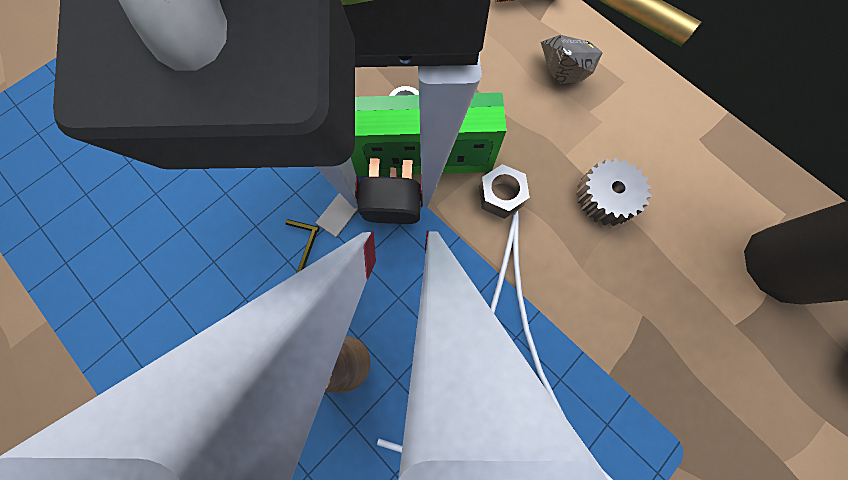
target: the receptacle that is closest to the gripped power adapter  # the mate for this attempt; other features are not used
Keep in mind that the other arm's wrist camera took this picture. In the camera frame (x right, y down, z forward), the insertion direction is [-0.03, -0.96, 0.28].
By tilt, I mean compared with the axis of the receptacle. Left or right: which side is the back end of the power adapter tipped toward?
Left
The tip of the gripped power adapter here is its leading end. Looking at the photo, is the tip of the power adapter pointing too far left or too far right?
It's pointing too far right.
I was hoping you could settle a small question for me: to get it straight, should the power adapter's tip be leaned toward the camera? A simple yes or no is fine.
No
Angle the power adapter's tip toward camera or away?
away
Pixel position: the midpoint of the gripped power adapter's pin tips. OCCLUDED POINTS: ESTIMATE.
(393, 165)
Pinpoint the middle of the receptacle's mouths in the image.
(394, 155)
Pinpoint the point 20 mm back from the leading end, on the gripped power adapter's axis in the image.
(391, 192)
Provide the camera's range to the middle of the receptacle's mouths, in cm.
25.2 cm
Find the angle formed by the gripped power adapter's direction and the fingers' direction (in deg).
103
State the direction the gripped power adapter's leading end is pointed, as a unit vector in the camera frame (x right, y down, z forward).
[0.04, -0.98, 0.18]
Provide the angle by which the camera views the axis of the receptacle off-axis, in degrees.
61
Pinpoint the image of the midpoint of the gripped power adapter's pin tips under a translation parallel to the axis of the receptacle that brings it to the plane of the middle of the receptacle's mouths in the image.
(392, 156)
